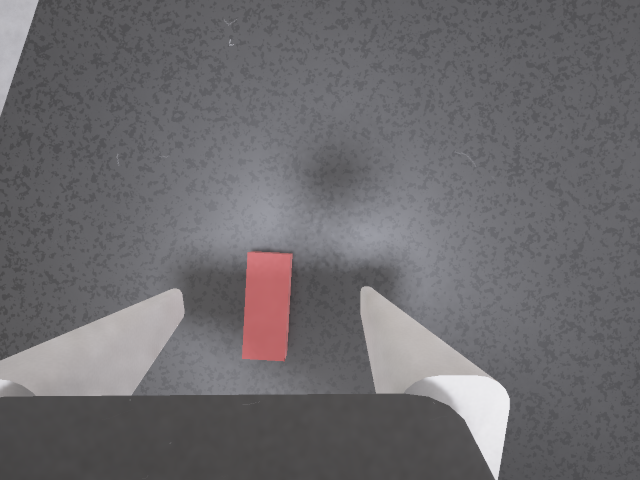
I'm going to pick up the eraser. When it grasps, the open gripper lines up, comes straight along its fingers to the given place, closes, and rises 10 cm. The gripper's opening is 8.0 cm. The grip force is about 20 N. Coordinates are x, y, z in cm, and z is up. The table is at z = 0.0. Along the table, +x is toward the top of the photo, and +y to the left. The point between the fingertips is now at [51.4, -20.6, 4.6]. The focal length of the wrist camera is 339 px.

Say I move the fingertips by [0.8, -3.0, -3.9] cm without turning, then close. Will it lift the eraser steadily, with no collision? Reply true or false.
false

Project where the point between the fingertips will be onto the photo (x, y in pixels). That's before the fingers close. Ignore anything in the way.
[334, 274]

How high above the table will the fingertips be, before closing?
0.6 cm

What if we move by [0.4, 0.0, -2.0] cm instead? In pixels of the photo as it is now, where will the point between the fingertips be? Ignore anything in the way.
[277, 287]

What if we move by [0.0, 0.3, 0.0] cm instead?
[264, 301]

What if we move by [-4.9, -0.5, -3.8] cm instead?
[290, 374]

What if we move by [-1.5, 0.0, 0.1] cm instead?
[271, 335]

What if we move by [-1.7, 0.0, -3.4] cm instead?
[281, 319]

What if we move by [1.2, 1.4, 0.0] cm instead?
[239, 275]
